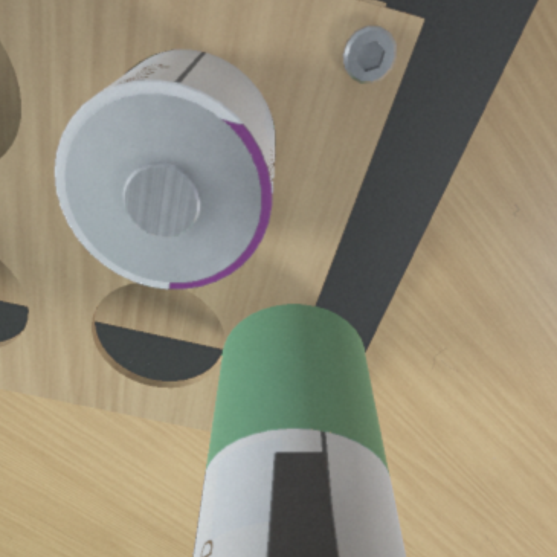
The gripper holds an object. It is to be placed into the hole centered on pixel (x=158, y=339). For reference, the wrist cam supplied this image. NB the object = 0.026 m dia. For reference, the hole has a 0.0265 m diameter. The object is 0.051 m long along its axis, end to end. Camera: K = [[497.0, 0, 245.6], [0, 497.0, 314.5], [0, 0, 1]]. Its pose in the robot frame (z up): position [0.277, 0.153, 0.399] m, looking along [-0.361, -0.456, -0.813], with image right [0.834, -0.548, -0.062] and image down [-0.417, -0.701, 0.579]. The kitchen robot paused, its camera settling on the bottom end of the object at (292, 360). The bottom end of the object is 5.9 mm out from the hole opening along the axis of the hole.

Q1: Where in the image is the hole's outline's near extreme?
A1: (161, 282)
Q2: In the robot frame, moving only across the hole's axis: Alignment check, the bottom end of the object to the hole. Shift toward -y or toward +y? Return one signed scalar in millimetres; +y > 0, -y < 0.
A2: +13.6
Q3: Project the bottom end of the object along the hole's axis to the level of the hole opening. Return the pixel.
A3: (292, 340)
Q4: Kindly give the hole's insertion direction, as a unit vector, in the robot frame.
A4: [0.00, 0.00, -1.00]
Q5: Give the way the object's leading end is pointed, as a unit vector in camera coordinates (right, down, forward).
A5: [0.06, -0.60, 0.80]
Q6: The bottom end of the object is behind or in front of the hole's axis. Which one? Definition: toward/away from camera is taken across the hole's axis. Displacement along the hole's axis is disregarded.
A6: In front
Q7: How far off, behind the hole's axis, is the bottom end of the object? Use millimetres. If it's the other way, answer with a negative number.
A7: -4.8
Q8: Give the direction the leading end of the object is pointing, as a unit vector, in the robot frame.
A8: [0.01, 0.02, -1.00]
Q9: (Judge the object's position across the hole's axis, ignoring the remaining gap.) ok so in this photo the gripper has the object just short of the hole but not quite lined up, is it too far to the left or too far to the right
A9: too far to the right
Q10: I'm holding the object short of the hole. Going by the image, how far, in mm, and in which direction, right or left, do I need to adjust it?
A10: 25.9 mm, left
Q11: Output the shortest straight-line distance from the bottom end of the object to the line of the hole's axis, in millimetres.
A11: 26.3
